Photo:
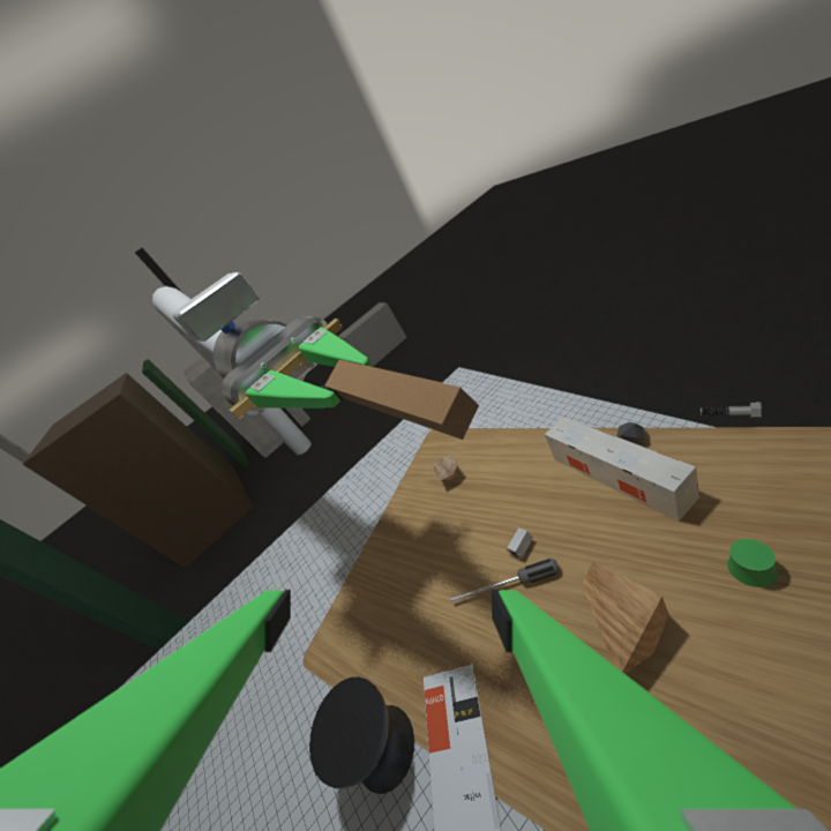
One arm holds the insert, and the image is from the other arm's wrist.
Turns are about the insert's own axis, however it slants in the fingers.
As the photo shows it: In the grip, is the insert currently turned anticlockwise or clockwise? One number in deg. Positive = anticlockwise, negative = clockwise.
20

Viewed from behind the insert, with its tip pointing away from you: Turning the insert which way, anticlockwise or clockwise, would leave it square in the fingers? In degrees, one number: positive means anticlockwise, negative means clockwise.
20

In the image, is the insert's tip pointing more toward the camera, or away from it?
toward

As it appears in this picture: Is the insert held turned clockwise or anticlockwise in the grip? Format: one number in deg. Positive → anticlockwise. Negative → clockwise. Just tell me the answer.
20

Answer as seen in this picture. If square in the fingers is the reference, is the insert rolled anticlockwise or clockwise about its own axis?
anticlockwise
